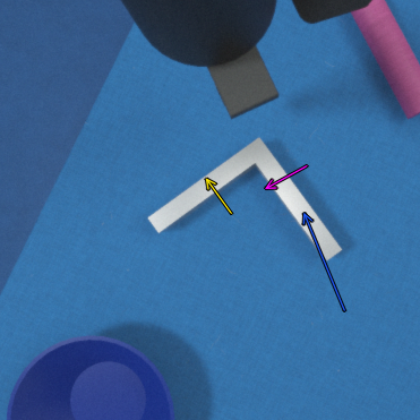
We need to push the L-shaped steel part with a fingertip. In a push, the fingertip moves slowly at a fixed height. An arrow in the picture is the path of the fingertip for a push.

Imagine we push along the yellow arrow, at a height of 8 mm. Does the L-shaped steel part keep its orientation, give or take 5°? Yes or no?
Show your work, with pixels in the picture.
The push goes from (231, 213) to (206, 179).
In the picture, it goes mostly up.
The center of mass is at (251, 195).
The push's line passes left of the center of mass.
Pushing up, left of the center of mass, turns it clockwise.
Answer: No
